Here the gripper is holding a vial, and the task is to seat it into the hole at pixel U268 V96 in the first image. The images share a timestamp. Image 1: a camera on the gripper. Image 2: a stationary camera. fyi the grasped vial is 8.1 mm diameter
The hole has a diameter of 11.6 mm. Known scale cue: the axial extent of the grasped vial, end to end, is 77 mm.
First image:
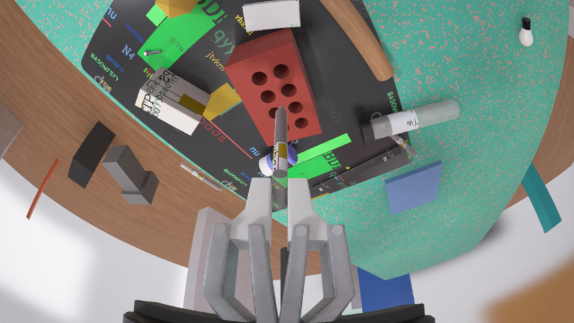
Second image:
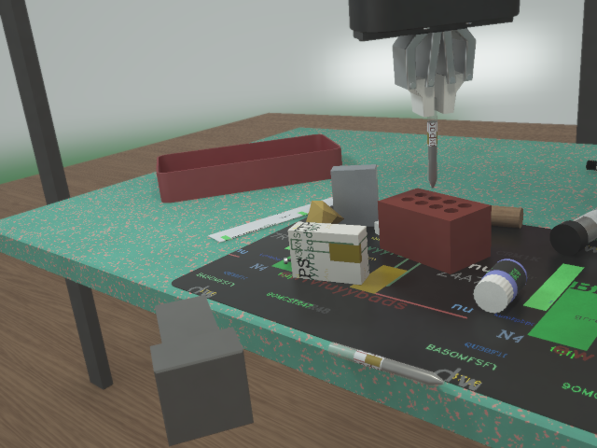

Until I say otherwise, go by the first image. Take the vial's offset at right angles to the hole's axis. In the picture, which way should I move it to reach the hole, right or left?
left

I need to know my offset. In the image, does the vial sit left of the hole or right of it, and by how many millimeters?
Right of it, 10.4 mm

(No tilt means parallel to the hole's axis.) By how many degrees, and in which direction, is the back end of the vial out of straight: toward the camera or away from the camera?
3°, away from the camera
